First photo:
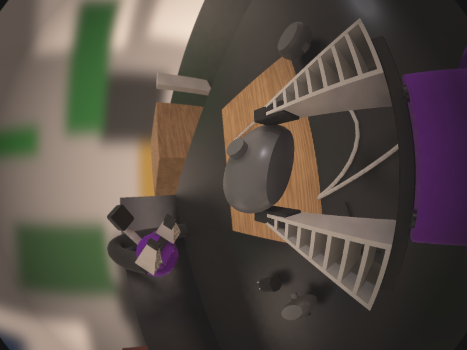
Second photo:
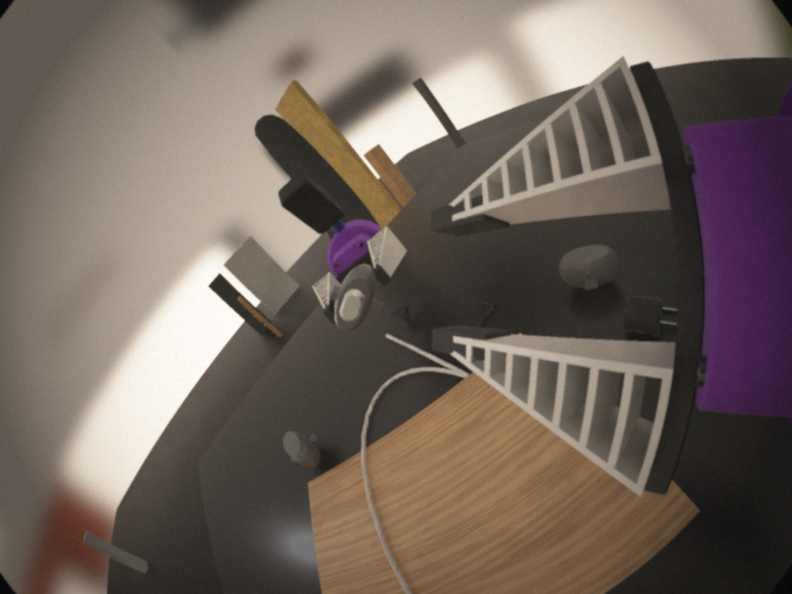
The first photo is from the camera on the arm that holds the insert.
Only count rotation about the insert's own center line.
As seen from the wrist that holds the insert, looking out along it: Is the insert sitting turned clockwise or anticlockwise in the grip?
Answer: clockwise
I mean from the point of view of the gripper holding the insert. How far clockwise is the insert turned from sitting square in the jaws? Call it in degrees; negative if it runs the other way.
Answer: 31
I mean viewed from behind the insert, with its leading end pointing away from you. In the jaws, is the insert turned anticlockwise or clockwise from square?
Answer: clockwise
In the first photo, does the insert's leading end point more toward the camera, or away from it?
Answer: away
